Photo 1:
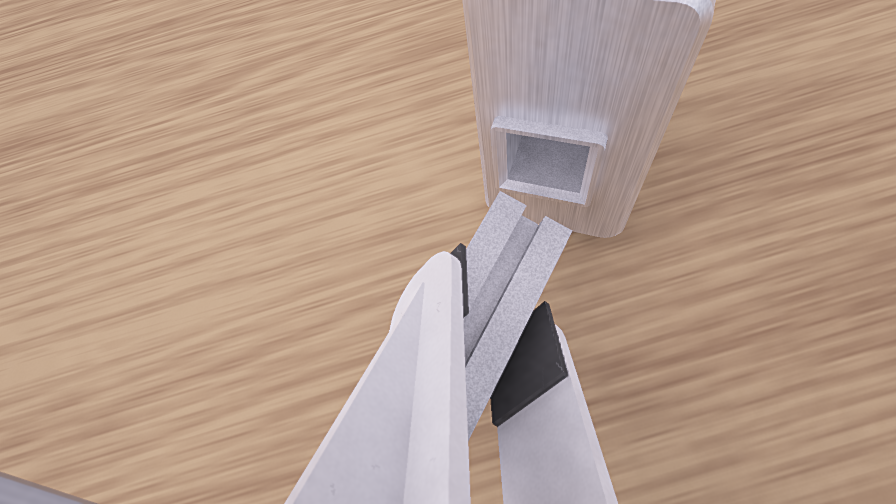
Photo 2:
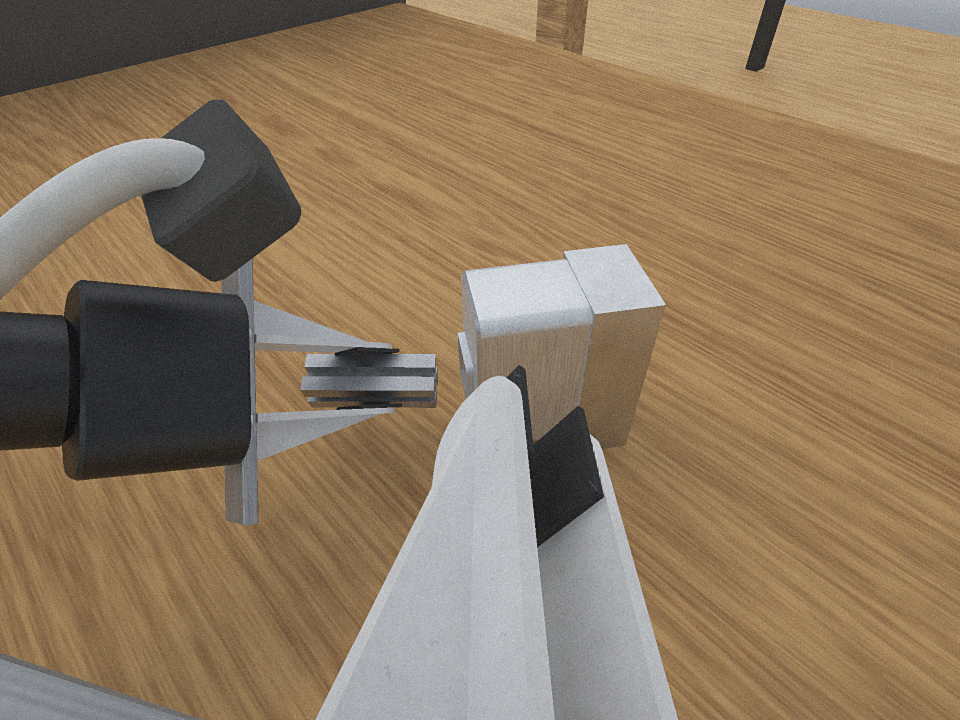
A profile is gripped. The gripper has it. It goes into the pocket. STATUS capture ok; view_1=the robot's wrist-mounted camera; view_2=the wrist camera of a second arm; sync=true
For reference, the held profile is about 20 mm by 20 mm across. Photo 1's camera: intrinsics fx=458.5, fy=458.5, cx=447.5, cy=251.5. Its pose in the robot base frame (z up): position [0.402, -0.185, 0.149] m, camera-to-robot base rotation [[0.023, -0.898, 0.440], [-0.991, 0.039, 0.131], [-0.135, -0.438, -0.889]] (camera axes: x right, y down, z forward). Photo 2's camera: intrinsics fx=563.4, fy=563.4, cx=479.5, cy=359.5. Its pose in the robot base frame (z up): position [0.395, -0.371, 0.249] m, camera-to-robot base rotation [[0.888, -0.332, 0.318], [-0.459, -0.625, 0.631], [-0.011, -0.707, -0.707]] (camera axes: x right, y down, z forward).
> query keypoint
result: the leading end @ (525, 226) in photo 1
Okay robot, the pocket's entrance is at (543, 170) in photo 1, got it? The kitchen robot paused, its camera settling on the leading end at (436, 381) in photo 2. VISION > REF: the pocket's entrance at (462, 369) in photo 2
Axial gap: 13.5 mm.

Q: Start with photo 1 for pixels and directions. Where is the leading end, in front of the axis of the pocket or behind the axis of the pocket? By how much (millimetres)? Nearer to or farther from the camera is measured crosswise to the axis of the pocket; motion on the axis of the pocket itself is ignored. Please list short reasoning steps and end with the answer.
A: Photo 1: leading end at (525, 226), pocket at (543, 170)
Photo 2: leading end at (436, 381), pocket at (462, 369)
Let g be the gap along the axis, d the offset away from photo 1's camera, and s the offset to the right in photo 1
s ≈ -0.4 mm
In photo 1 it looks 15.1 mm out along the axis: 0.81 g + 0.58 d = 15.1
In photo 2 it looks 13.9 mm out along the axis: 1.0 g + 0.07 d - 0.05 s = 13.9
Solving: g = 13.4 mm, d = 7.4 mm
Answer: behind, 7.4 mm
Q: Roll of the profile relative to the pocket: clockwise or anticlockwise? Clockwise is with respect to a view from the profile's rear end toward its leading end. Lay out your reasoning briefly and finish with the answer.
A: Across its leading end, its midline runs from (491, 207) to (558, 244)
Matched to the pocket, that would run from (491, 212) to (560, 240)
So it's rolled about 16° clockwise
Answer: clockwise
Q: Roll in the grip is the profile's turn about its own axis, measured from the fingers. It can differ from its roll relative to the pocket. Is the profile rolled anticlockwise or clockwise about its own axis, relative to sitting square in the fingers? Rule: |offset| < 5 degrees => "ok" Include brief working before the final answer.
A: Across its leading end, its midline runs from (491, 207) to (558, 244)
Square in the fingers, that would run from (497, 202) to (550, 248)
So it's rolled about 24° anticlockwise
Answer: anticlockwise
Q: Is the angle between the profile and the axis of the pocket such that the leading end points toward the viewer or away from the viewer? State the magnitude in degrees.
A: toward, 1 degree
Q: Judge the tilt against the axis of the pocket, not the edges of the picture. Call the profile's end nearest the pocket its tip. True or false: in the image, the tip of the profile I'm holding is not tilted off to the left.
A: True
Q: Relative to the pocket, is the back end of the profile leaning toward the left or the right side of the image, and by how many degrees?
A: Toward the left side, 11 degrees
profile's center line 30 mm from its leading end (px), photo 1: (472, 324)
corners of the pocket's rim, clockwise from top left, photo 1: (503, 137), (588, 151), (578, 199), (505, 184)
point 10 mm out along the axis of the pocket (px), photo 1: (533, 201)
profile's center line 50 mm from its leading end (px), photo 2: (336, 381)
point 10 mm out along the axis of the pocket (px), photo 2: (442, 372)
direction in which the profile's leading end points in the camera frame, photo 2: [1.00, 0.00, -0.01]
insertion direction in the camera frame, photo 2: [0.98, -0.13, 0.12]
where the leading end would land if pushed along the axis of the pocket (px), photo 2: (462, 377)
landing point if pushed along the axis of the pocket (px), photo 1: (537, 184)
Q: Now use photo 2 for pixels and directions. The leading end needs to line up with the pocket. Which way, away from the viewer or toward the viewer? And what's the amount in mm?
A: toward, 6.0 mm
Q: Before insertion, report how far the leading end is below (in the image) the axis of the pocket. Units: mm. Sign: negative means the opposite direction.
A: 3.9
